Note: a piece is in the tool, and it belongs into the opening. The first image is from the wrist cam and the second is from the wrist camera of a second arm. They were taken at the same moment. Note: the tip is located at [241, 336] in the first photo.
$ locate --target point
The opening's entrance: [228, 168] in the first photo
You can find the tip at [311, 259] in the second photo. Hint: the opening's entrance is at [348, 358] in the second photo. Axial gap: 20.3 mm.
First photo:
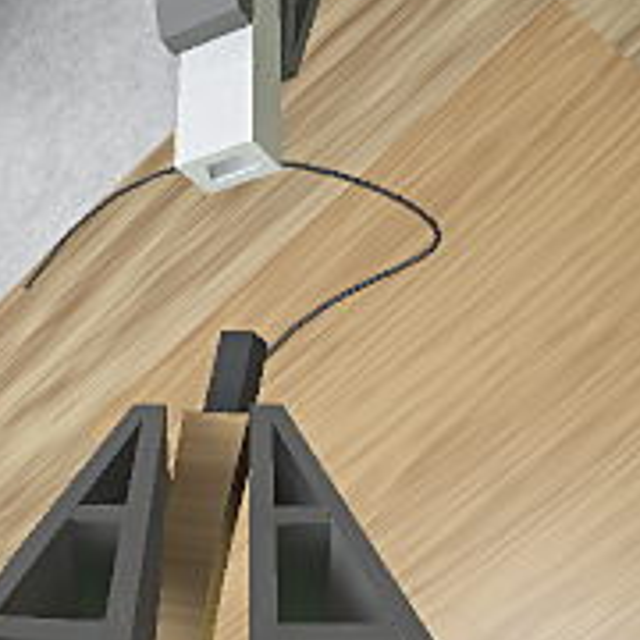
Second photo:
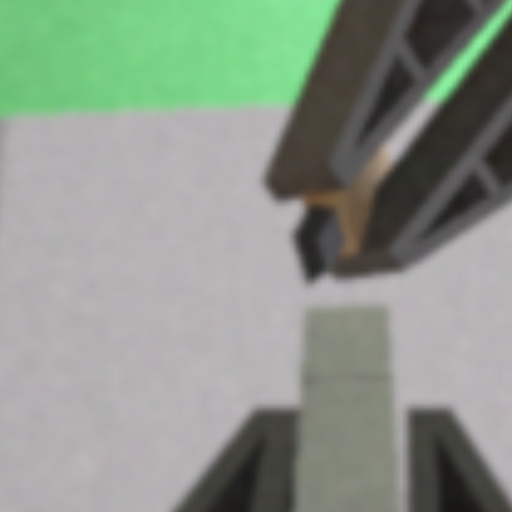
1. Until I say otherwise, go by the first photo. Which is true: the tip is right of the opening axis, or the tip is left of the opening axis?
Right

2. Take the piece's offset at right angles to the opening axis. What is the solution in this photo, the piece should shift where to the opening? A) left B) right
A

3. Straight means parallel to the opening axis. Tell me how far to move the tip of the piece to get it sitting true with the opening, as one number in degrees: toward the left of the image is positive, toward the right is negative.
11°

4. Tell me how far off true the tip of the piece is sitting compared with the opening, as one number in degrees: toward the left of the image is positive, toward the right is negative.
-11°

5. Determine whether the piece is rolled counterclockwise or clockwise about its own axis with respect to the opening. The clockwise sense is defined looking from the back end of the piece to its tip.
Clockwise

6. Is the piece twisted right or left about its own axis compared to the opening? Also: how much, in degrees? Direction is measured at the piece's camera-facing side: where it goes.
Right, 15 deg

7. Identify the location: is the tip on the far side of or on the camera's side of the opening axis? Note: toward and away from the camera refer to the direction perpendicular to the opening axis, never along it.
Far side

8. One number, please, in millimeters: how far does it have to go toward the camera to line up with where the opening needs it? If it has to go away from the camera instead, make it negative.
+3 mm

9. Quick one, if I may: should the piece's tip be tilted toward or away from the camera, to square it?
Toward

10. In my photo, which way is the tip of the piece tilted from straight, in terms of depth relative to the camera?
Away from the camera
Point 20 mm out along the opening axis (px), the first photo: [226, 321]
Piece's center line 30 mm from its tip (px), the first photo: [183, 596]
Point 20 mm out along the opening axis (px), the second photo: [347, 256]
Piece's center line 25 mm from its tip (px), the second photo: [350, 187]
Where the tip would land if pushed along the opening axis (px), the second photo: [305, 362]
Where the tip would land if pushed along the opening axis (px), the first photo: [242, 183]
